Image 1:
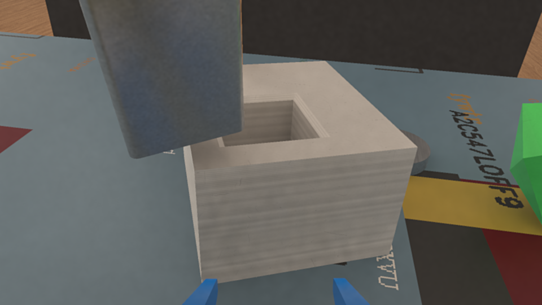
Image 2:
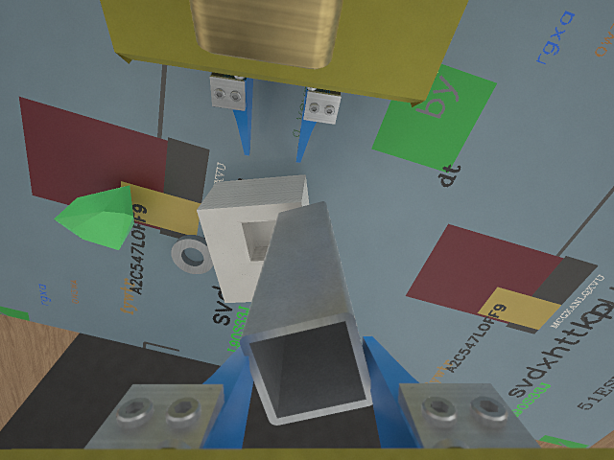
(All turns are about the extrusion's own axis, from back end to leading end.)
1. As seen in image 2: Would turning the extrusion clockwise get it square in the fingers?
yes
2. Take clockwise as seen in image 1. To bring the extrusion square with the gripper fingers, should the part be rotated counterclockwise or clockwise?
clockwise
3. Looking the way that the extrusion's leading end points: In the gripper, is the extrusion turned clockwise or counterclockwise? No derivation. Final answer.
counterclockwise
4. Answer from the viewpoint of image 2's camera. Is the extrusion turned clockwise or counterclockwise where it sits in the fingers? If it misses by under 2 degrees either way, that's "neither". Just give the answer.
counterclockwise
